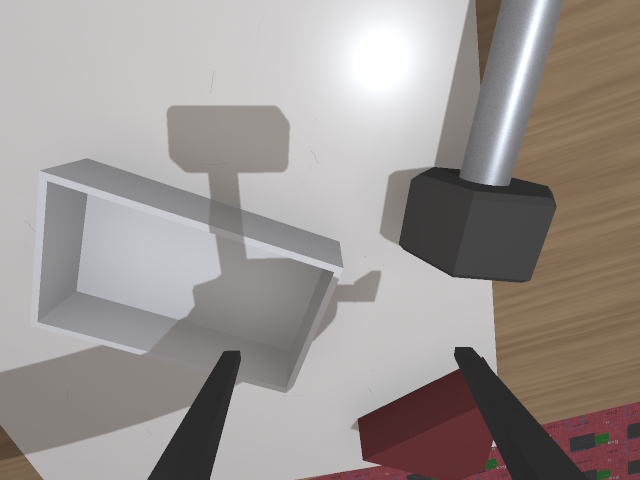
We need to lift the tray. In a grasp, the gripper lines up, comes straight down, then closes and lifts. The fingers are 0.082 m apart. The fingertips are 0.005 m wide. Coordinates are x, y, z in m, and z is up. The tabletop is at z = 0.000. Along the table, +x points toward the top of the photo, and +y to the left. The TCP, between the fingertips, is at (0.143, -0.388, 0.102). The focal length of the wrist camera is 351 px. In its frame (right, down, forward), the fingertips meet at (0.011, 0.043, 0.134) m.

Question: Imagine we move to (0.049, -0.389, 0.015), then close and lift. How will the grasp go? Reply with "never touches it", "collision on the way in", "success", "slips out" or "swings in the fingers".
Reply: never touches it

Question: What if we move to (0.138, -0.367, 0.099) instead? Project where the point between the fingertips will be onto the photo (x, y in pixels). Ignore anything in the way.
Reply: (293, 355)

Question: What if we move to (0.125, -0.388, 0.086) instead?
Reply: (343, 360)

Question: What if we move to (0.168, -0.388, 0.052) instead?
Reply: (341, 243)
